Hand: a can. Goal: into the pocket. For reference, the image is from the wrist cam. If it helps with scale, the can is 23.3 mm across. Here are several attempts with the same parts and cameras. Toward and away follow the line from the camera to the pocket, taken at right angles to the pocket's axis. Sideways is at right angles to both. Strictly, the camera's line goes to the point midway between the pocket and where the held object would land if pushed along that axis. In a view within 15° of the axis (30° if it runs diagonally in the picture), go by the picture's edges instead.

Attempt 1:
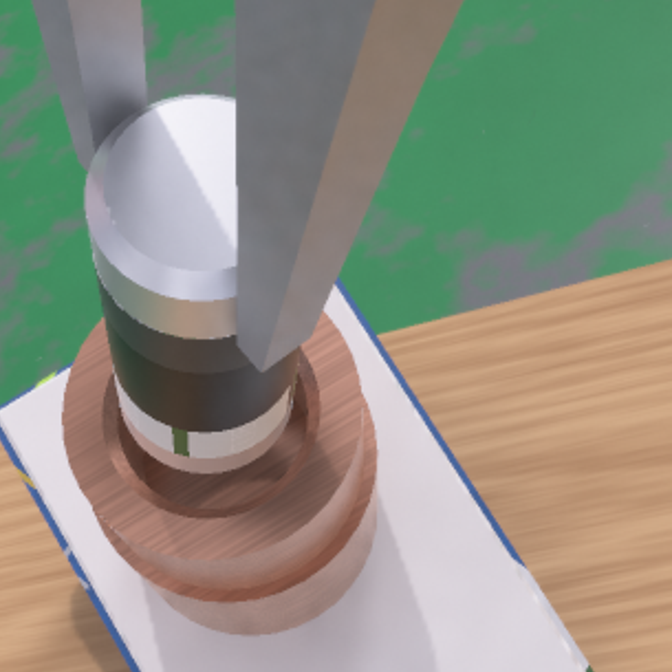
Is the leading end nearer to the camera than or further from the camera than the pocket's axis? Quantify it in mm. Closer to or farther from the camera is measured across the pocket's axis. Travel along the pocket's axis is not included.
0 mm

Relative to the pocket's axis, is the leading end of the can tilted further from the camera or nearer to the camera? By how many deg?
3.2° nearer

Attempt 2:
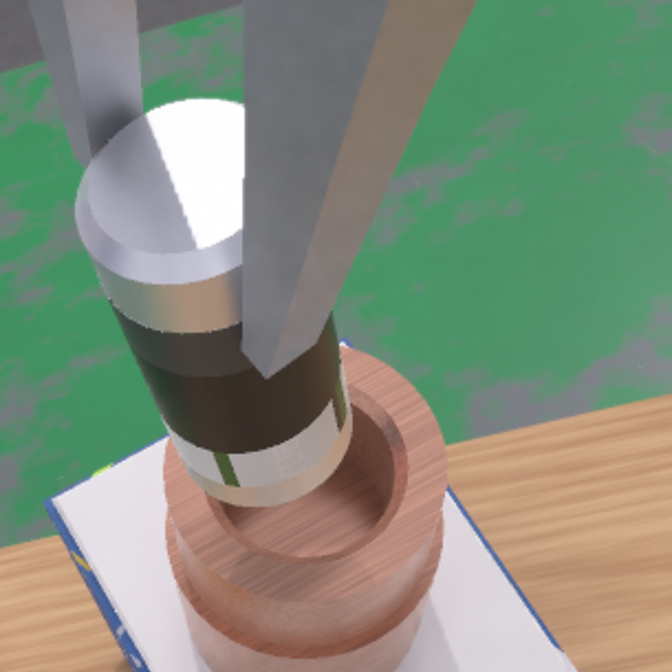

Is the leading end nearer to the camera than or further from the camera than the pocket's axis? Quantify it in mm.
4 mm nearer

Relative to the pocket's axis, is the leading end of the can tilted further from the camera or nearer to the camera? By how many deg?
6.4° nearer

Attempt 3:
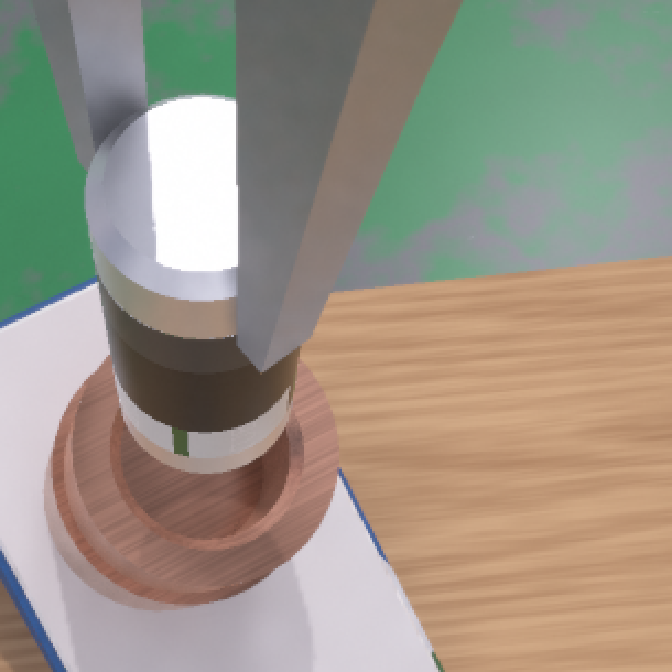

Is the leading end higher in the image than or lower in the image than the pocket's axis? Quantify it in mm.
3 mm higher

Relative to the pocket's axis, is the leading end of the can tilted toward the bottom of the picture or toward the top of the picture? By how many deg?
14.0° down

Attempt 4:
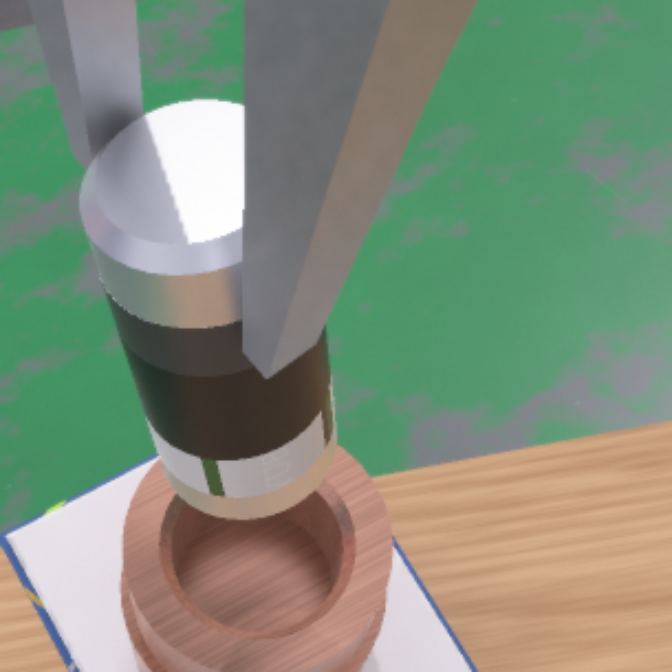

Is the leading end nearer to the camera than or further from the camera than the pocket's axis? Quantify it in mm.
3 mm further

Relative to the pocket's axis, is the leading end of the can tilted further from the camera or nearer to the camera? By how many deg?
11.5° nearer
